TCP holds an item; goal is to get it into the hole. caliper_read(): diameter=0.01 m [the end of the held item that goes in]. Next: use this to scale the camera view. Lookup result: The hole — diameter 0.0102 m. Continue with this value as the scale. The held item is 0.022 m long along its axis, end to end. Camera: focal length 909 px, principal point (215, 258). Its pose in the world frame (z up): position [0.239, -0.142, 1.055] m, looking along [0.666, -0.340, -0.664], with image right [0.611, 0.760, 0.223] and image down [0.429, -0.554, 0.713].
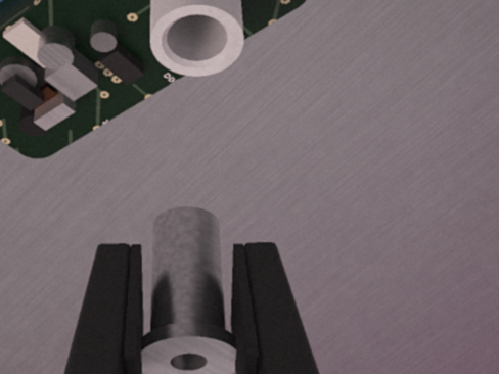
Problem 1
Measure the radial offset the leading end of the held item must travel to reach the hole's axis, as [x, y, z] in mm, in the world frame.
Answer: [1.1, 2.1, 0.5]
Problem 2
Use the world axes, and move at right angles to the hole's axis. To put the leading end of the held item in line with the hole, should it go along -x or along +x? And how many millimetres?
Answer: 1 mm +x
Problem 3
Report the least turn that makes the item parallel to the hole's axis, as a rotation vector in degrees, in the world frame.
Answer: [0, 0, 0]
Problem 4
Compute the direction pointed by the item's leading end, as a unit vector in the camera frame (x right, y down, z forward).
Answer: [-0.03, -0.83, 0.56]
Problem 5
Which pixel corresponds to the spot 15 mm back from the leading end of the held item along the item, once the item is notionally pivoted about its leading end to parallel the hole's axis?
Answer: (187, 318)
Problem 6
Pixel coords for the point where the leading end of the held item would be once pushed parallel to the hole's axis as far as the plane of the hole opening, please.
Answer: (182, 44)
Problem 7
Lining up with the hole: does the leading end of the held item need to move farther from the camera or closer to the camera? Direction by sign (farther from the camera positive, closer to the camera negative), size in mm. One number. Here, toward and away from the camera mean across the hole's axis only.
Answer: 0
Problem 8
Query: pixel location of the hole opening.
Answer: (197, 42)
